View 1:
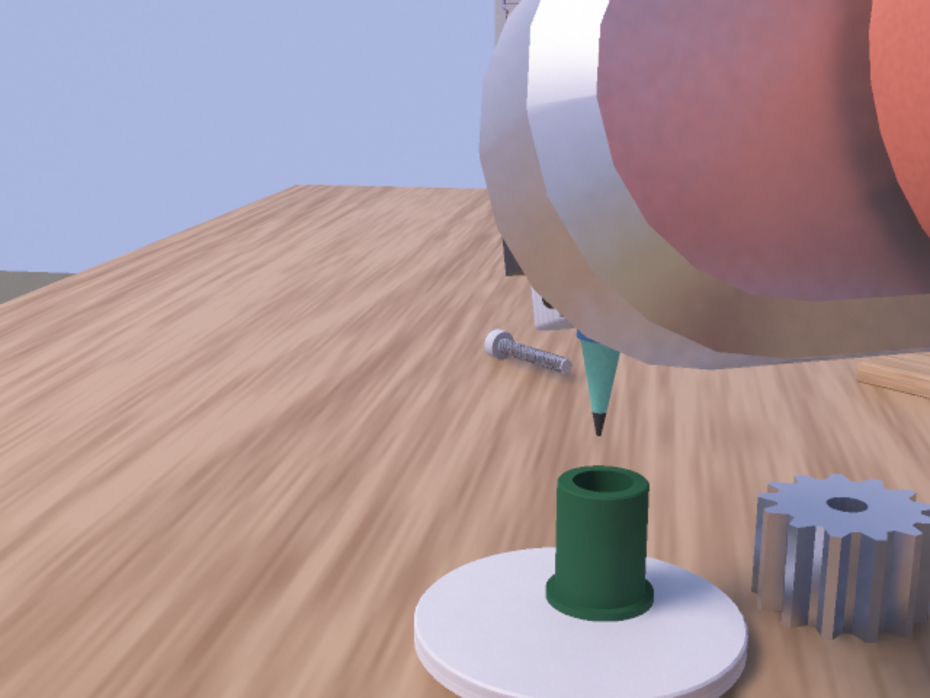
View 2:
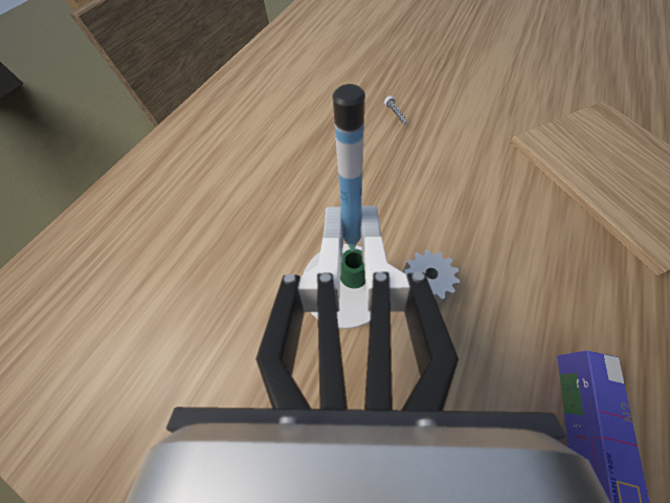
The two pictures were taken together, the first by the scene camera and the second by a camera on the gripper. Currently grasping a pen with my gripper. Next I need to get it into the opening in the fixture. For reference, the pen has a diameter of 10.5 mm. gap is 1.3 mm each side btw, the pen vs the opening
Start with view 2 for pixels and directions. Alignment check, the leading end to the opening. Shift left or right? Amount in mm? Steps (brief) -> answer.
Leading end at (352, 252), opening at (353, 260)
Gap along the axis ≈ 10.0 mm
Pushed straight in, it lands at (352, 259)
Its miss has a component of 1.4 px left
Scale that way ≈ 1.4 px/mm
Offset = 1.4 / 1.4 = 1.0 mm
Answer: 1.0 mm right
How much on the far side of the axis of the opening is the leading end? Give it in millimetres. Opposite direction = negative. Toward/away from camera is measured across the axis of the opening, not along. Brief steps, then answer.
View 2: leading end at (352, 252), opening at (353, 260)
View 1: leading end at (598, 435), opening at (603, 480)
Let g be the gap along the axis, d the offset away from view 2's camera, and s the offset to the right in view 2
s ≈ -1.0 mm
In view 2 it looks 5.2 mm out along the axis: 0.43 g + 0.9 d + 0.01 s = 5.2
In view 1 it looks 9.5 mm out along the axis: 0.93 g + 0.33 d + 0.14 s = 9.5
Solving: g = 10.0 mm, d = 1.0 mm
Answer: 1.0
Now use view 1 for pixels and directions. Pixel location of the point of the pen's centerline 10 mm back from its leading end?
(600, 390)
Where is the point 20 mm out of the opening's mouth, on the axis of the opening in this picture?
(606, 391)
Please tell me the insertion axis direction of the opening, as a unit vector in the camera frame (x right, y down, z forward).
[0.00, 0.97, 0.26]
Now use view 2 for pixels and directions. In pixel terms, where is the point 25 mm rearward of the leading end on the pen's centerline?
(351, 234)
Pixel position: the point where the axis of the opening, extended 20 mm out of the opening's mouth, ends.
(353, 247)
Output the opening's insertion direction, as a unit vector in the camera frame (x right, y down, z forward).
[0.07, 0.46, 0.89]
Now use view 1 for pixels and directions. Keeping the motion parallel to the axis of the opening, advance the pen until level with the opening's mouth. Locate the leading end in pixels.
(597, 479)
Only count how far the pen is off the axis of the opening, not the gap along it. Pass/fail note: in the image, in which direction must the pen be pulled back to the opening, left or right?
Right
